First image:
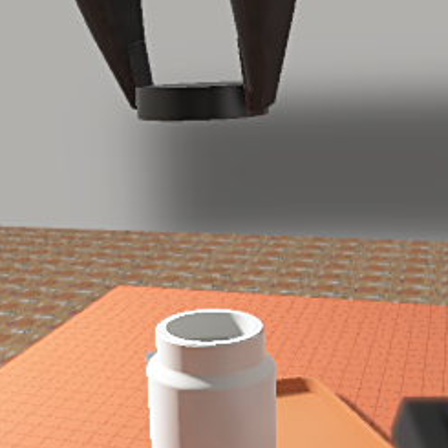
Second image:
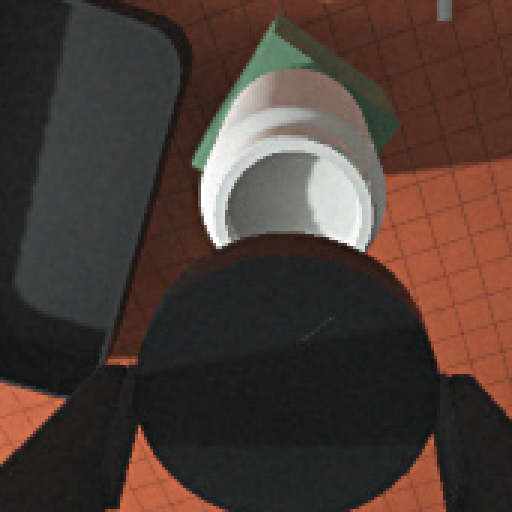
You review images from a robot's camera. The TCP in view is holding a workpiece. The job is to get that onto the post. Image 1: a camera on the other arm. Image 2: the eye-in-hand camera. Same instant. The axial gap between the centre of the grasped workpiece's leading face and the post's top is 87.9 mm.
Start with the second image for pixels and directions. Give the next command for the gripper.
It's lined up and straight, so slide it straight on.
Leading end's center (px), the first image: (202,115)
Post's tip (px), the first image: (209,325)
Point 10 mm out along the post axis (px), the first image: (209,303)
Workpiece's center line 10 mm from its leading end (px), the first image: (202,89)
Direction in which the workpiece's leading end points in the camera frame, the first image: [0.04, 0.96, 0.29]
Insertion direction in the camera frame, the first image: [0.04, 0.96, 0.29]
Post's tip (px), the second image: (292,218)
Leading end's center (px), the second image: (287,366)
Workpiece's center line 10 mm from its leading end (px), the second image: (286,394)
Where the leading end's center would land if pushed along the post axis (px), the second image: (292,218)
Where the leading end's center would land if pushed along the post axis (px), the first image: (209,325)
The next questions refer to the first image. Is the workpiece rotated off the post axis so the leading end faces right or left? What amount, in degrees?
0°
